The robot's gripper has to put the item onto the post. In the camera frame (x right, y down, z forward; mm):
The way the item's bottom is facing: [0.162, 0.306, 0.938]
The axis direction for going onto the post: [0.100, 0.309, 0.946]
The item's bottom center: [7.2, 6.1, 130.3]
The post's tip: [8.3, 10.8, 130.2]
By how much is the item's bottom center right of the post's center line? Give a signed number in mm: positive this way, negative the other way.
-1.0
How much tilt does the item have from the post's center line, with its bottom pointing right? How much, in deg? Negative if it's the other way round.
4
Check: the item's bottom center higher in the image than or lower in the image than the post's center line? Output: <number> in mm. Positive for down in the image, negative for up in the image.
-4.6
